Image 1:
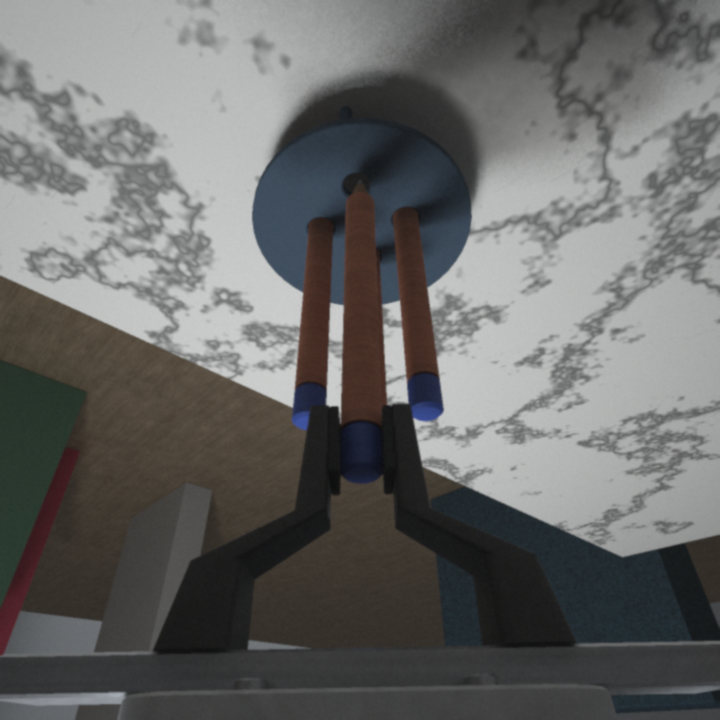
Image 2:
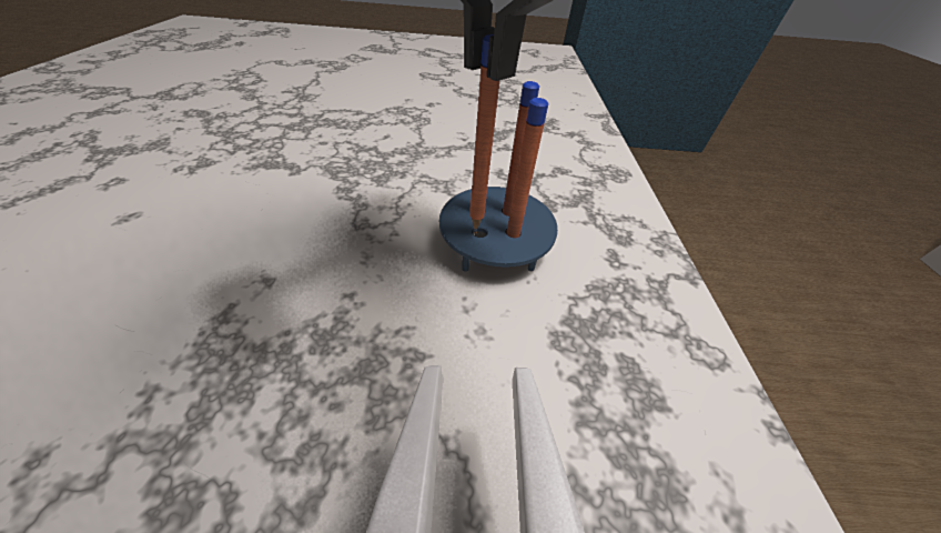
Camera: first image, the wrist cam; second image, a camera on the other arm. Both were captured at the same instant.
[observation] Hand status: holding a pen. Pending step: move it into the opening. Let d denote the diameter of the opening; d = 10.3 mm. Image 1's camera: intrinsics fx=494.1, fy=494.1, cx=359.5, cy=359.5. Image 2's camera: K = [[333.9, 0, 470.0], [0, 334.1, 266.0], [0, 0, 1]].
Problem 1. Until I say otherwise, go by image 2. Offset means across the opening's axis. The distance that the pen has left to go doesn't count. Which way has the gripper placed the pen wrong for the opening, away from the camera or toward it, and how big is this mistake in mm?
Toward the camera, 1.5 mm.
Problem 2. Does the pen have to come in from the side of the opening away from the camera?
No
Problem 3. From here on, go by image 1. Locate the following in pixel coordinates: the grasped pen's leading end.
(360, 181)
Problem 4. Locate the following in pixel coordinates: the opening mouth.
(356, 186)
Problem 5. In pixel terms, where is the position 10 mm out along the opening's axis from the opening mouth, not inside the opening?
(357, 202)
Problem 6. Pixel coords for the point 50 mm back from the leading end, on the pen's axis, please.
(360, 276)
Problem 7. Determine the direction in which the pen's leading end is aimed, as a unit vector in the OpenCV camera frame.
[0.00, -0.79, 0.62]
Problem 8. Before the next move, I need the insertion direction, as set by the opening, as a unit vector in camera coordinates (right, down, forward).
[-0.01, -0.79, 0.62]
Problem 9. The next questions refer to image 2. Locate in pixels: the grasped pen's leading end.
(475, 231)
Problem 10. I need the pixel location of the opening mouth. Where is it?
(479, 232)
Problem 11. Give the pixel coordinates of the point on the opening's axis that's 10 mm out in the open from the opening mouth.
(481, 220)
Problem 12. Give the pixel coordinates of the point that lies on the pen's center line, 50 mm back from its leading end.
(481, 165)
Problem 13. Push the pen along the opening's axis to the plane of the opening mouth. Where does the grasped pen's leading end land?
(475, 233)
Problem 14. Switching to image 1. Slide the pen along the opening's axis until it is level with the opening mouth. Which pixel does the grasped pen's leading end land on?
(360, 178)
